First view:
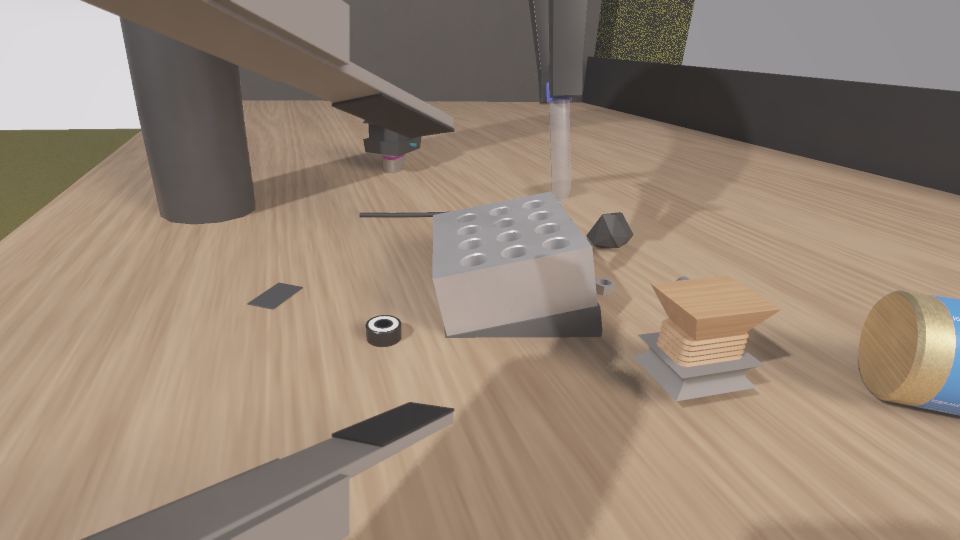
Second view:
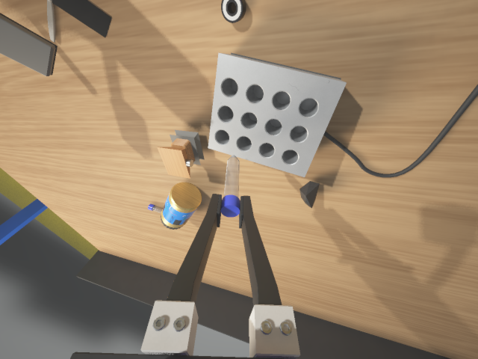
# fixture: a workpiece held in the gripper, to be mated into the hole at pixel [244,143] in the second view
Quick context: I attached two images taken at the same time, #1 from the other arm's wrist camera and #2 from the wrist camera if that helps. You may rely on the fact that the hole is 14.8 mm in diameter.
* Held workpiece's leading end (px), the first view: (561, 205)
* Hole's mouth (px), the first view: (548, 228)
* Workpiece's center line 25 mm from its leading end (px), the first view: (560, 161)
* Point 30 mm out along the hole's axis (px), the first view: (541, 179)
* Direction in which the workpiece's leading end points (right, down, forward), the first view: [0.05, 0.99, 0.16]
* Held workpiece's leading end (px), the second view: (233, 155)
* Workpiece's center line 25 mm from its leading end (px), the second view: (232, 172)
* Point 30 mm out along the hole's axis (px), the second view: (235, 155)
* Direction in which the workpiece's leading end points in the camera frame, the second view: [0.02, -0.67, 0.74]
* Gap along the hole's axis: 14.2 mm
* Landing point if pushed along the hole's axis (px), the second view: (237, 150)
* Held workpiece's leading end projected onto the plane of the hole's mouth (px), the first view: (564, 228)
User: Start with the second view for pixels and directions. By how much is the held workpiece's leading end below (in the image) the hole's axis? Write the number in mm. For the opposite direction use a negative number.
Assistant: 7.5
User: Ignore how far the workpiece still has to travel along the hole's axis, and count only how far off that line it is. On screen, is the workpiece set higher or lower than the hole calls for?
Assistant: lower
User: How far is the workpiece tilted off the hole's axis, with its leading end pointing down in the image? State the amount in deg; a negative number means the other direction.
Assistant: -11.4
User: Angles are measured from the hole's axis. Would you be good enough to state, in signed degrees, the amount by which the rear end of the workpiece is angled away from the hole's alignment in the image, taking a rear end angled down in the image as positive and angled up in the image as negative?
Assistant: +11.4°
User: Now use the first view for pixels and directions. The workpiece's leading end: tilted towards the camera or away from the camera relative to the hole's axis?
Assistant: Towards
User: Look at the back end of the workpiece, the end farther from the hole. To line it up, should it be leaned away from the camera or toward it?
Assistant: Toward it
